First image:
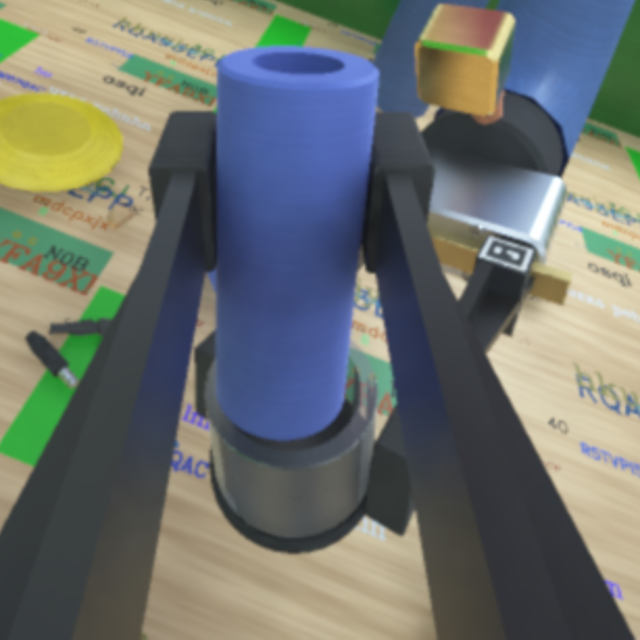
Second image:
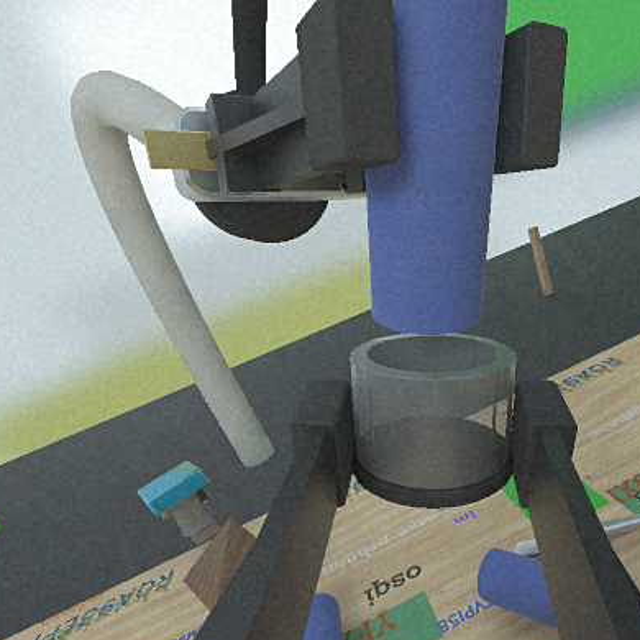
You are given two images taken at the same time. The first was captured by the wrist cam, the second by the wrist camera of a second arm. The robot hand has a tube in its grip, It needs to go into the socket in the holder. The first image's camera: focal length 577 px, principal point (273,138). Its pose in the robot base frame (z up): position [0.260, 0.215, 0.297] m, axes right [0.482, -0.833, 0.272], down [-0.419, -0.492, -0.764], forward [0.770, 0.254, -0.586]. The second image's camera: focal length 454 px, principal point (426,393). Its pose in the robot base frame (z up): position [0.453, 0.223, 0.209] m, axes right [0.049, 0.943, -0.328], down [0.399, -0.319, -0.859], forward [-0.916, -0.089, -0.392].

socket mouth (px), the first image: (290,383)
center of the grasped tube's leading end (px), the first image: (279,385)
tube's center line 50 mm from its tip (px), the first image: (291,180)
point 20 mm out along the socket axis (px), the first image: (288,324)
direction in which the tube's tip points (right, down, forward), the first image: [-0.04, 0.93, 0.36]
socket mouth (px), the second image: (433,351)
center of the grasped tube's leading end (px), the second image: (427,312)
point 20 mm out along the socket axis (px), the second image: (433,269)
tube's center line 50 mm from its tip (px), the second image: (430,79)
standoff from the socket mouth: 8.5 mm
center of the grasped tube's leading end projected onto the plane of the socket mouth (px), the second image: (427,344)
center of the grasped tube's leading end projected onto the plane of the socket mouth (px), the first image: (280,409)
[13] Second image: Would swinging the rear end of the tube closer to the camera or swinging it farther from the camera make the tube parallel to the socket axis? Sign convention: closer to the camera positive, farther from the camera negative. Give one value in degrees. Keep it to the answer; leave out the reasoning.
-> -10
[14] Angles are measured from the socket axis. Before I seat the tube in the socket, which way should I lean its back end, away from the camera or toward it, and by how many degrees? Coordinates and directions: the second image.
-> Away from the camera, by 10 degrees.
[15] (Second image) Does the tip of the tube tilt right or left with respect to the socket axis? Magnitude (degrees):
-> left, 1°
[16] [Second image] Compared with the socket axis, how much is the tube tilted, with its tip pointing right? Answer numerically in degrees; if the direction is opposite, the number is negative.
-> -1
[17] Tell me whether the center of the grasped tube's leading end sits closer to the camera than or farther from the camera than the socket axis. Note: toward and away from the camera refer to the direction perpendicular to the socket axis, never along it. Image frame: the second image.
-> farther
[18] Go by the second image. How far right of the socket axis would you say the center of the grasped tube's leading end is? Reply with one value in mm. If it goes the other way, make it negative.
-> -1.6
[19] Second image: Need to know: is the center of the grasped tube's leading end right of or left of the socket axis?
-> left
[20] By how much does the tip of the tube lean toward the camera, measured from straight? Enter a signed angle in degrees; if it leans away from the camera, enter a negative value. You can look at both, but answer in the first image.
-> 9°
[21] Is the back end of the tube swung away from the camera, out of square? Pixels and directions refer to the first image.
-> Yes
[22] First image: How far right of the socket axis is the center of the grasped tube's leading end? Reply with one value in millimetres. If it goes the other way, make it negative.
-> -2.5
